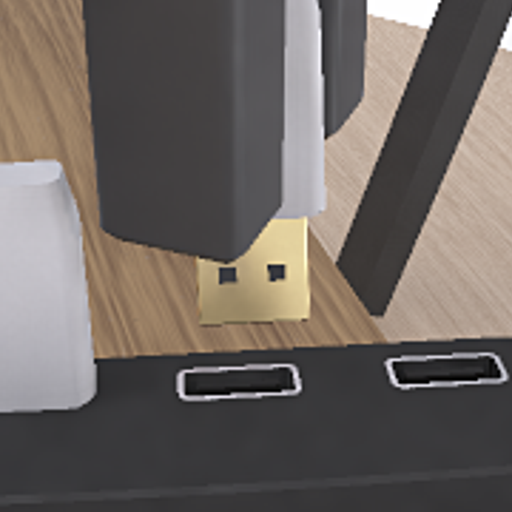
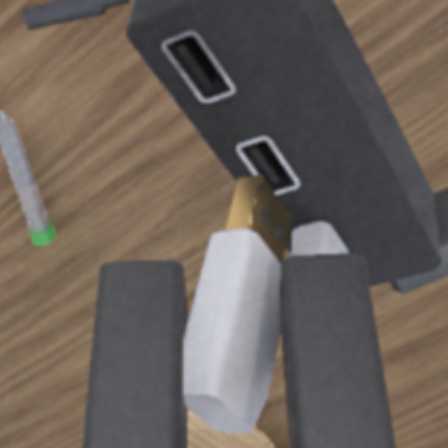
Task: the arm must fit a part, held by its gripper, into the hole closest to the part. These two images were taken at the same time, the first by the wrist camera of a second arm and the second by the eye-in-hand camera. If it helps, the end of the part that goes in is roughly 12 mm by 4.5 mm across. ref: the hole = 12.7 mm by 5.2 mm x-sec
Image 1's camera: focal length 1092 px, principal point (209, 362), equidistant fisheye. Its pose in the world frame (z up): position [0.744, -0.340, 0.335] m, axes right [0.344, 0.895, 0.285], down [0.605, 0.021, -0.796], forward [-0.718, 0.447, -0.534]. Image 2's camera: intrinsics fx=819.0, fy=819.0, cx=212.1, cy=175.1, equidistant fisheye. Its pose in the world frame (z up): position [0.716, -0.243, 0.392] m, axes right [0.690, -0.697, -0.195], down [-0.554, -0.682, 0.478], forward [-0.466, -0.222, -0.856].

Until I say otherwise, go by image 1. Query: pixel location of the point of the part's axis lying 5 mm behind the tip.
(251, 273)
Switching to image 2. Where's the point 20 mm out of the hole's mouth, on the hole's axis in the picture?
(263, 257)
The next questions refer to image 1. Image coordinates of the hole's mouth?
(238, 382)
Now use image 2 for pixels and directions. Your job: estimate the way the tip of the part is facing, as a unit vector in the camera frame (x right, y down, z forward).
[0.22, -0.77, 0.60]
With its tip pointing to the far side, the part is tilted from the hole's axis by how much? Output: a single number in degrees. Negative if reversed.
-4.9
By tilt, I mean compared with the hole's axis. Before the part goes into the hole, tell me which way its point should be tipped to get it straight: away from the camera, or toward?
Away
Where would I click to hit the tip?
(266, 197)
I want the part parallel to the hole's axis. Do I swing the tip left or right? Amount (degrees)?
7.6° left
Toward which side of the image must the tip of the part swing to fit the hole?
Left
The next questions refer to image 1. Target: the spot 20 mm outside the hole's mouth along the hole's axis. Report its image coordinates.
(235, 223)
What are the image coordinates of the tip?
(253, 316)
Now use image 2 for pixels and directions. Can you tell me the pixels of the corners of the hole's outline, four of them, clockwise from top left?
(238, 147), (265, 138), (297, 185), (271, 193)
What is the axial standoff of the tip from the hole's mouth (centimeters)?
0.90
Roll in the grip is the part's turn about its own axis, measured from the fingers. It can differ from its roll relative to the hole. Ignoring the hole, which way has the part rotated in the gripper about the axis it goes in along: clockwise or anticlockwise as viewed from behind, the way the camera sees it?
anticlockwise
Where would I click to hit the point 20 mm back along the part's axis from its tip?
(242, 300)
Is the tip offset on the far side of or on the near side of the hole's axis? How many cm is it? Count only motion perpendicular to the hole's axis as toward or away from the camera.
0.19 cm to the near side
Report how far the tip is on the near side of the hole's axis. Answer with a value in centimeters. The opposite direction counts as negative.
0.19
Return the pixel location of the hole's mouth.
(268, 166)
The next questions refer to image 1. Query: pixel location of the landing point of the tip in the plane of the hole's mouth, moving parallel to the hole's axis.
(254, 384)
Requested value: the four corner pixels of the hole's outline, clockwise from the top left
(183, 372), (291, 366), (296, 391), (184, 397)
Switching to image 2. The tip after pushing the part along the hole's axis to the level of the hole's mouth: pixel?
(268, 159)
